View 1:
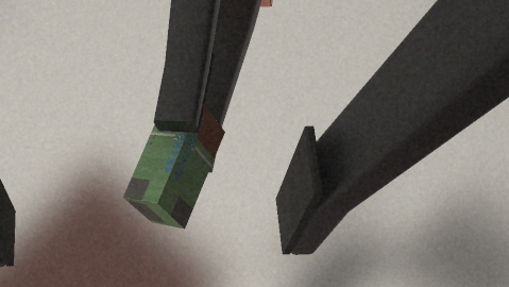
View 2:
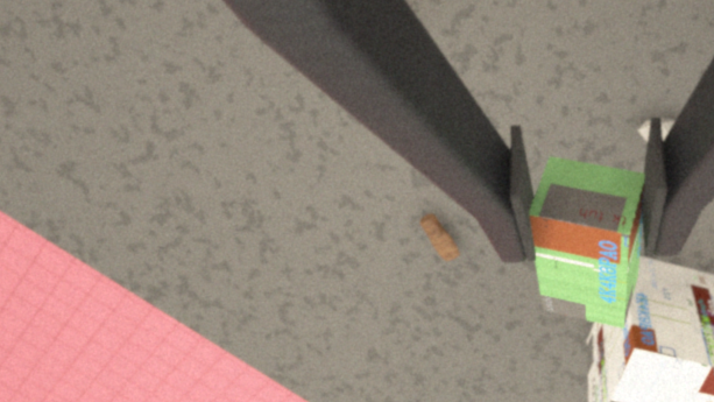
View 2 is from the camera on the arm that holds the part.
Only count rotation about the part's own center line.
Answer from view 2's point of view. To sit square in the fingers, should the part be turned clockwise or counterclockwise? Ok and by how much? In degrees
16.7 degrees counterclockwise
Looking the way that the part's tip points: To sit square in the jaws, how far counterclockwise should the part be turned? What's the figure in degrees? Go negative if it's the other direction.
16.7
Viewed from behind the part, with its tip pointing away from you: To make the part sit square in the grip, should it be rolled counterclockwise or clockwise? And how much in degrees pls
16.7 degrees counterclockwise
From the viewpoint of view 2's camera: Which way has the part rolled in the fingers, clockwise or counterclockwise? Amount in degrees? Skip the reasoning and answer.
16.7 degrees clockwise
